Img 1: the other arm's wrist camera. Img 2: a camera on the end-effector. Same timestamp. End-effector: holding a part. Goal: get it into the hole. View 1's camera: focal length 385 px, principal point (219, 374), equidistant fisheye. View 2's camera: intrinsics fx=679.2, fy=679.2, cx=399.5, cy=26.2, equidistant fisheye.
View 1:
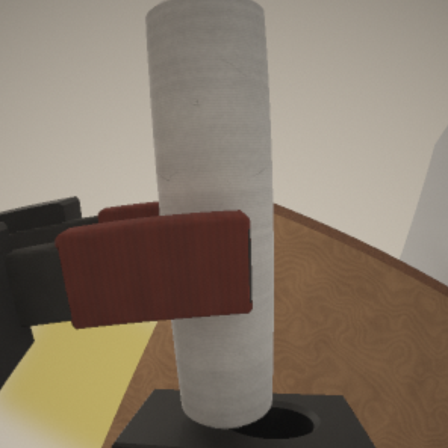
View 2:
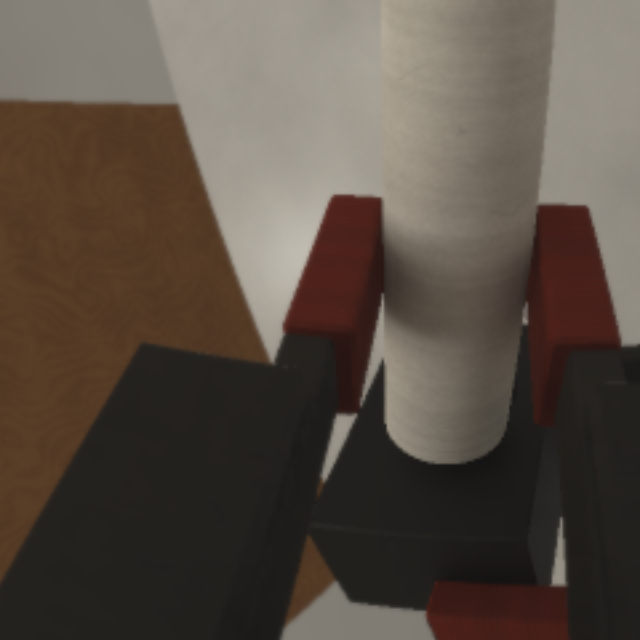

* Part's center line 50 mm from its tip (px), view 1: (213, 160)
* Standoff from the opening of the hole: 3.0 mm
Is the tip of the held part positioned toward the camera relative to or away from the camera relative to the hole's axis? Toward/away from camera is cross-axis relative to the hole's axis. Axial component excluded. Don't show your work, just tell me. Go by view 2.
Toward
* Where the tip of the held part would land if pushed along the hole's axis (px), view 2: (449, 435)
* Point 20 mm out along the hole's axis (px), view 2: (429, 310)
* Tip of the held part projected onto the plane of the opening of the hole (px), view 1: (226, 417)
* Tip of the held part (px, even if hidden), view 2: (445, 423)
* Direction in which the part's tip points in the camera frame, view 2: [0.00, 0.95, 0.30]
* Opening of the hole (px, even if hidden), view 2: (454, 396)
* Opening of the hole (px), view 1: (270, 417)
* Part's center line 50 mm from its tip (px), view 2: (462, 160)
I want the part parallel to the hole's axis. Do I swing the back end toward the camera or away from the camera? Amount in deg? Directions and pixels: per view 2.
Away, 8 degrees
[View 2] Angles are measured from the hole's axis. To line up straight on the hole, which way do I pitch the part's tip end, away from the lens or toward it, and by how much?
Toward the lens, 8°
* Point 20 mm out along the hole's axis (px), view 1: (275, 328)
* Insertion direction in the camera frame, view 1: [-0.01, 0.96, 0.28]
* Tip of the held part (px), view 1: (227, 405)
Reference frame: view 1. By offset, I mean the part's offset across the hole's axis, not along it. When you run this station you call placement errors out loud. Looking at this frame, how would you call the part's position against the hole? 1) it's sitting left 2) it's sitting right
1
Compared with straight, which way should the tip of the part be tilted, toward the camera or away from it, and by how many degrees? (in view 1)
Toward the camera, 15°
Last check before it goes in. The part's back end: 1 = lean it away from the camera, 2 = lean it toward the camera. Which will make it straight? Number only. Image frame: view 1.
1
